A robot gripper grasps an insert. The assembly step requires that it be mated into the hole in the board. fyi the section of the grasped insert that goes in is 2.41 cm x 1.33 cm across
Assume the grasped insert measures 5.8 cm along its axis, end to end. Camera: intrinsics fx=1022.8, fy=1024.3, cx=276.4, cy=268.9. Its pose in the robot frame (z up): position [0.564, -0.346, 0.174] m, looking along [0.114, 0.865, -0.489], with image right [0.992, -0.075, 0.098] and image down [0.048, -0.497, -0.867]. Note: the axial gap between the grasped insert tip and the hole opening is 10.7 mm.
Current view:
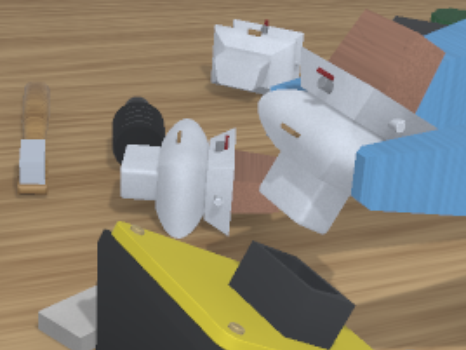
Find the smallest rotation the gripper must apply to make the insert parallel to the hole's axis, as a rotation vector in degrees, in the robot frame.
[1, -2, 0]
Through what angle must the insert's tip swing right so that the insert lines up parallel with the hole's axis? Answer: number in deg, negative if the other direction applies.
2
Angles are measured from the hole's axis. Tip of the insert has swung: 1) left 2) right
1
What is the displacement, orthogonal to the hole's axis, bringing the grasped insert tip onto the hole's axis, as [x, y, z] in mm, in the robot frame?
[6.9, -13.7, 0.2]
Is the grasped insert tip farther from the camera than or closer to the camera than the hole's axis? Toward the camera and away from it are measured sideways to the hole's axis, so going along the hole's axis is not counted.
Farther
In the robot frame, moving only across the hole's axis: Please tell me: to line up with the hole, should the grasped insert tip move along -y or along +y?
-y
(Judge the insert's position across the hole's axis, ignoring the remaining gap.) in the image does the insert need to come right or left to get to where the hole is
right
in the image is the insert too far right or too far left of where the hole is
too far left
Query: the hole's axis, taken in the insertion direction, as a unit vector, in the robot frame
[-0.42, -0.22, -0.88]
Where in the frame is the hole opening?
(303, 272)
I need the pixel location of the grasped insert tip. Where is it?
(292, 214)
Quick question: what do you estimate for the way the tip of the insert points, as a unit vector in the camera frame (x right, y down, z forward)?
[-0.51, 0.84, 0.17]
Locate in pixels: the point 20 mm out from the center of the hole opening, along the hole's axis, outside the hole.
(340, 207)
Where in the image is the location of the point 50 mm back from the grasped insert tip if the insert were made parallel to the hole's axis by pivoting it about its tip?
(384, 52)
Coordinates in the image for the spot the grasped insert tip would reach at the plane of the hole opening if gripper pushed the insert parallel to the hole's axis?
(274, 247)
